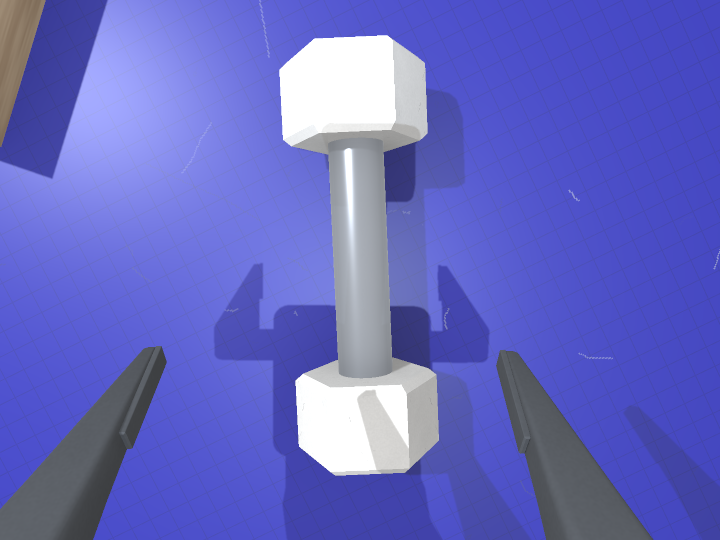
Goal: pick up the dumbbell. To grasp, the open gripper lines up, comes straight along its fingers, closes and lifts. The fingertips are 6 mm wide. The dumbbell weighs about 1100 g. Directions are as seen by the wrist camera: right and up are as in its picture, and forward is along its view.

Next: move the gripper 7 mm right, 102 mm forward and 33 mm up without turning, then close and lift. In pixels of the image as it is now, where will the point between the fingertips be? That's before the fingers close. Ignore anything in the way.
(361, 242)

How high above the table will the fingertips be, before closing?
26 mm

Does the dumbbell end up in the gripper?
Yes.

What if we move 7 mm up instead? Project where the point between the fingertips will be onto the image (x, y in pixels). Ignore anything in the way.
(331, 325)

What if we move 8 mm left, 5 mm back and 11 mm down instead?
(295, 404)

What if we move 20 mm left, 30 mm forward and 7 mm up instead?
(270, 315)

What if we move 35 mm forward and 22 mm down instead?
(337, 407)

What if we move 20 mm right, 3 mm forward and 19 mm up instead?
(413, 276)

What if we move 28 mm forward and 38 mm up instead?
(336, 212)
